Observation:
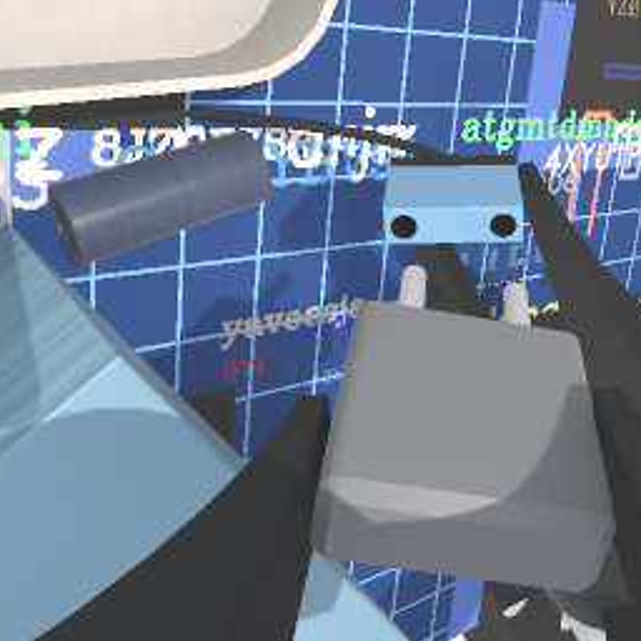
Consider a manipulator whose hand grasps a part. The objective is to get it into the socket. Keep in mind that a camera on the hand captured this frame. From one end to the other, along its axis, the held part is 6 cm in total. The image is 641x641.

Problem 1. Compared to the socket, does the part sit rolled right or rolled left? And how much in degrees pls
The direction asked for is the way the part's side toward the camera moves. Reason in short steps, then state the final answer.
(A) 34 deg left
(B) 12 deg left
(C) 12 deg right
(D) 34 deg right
Across its tip, its midline runs from (403, 272) to (525, 293)
Matched to the socket, that would run from (402, 283) to (527, 282)
So it's rolled about 12° right
So: C
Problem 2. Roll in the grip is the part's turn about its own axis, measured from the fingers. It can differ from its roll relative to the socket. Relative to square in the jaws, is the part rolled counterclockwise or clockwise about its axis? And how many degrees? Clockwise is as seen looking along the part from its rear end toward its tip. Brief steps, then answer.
Across its tip, its midline runs from (403, 272) to (525, 293)
Square in the fingers, that would run from (402, 283) to (527, 282)
So it's rolled about 12° clockwise
So: clockwise, 12 deg
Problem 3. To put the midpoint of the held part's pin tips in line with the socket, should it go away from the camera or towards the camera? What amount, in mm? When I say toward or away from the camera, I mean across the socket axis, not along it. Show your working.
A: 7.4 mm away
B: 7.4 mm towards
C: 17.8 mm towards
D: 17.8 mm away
Tip at (465, 282), socket at (453, 226)
Gap along the axis ≈ 8.4 mm
Pushed straight in, it lands at (464, 259)
Its miss has a component of 33.5 px away from the camera
Scale that way ≈ 4.52 px/mm
Offset = 33.5 / 4.52 = 7.4 mm
So: B
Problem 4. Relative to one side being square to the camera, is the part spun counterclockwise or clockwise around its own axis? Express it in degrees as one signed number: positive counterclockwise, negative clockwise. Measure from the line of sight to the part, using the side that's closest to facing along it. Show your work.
Across its tip, its midline runs from (403, 272) to (525, 293)
Square to the camera, that would run from (402, 282) to (527, 283)
So it's rolled about 11° clockwise
So: -11
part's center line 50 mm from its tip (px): (462, 484)
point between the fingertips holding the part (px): (462, 426)
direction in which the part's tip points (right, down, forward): [-0.01, -0.45, 0.89]
